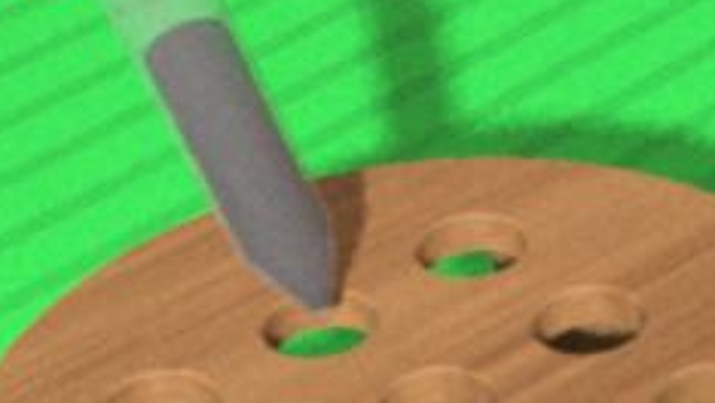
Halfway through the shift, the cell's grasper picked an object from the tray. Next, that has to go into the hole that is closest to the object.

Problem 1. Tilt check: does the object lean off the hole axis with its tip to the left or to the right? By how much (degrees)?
right, 13 degrees

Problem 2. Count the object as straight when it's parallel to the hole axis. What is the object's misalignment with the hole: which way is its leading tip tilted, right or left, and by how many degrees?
Right, 13 degrees

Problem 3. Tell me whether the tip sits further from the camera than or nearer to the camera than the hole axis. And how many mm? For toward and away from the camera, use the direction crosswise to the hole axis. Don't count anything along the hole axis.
nearer, 0.5 mm

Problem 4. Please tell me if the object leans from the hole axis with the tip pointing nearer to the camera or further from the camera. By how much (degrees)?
further, 3 degrees

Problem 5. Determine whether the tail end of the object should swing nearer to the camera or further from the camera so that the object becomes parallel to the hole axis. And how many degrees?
further, 3 degrees

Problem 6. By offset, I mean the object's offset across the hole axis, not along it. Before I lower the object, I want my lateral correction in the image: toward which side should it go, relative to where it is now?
The left.

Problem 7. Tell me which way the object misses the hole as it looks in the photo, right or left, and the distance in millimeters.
Right, 0.7 millimeters

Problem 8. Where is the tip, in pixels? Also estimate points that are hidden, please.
(321, 307)

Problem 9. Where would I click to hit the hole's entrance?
(320, 322)

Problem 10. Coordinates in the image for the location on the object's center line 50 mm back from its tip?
(184, 40)

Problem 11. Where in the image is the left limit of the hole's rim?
(263, 332)

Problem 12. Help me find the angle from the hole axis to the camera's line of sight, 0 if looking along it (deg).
55 degrees

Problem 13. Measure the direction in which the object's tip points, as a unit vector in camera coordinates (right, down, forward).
[0.19, 0.66, 0.72]

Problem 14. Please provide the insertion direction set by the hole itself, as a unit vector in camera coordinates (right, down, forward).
[-0.01, 0.76, 0.65]

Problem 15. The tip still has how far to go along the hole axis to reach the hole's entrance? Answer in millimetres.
3.0 mm

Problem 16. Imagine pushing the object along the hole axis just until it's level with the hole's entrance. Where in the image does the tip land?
(324, 323)

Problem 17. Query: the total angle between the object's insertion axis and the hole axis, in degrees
13 degrees
